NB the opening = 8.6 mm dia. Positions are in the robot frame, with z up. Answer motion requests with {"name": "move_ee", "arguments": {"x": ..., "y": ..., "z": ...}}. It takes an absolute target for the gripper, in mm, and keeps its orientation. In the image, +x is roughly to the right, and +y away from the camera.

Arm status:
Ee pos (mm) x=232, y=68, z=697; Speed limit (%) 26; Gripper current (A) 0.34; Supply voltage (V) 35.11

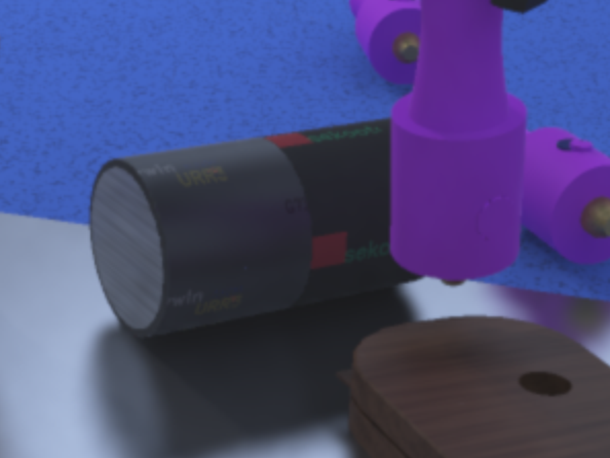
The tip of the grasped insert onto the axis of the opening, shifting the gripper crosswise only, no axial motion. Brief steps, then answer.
Now at x=232, y=68, z=697
Move by x=13, y=-27, z=0
x: 232 + 13 = 245
y: 68 - 27 = 41
z: 697 + 0 = 697
Answer: {"name": "move_ee", "arguments": {"x": 245, "y": 41, "z": 697}}
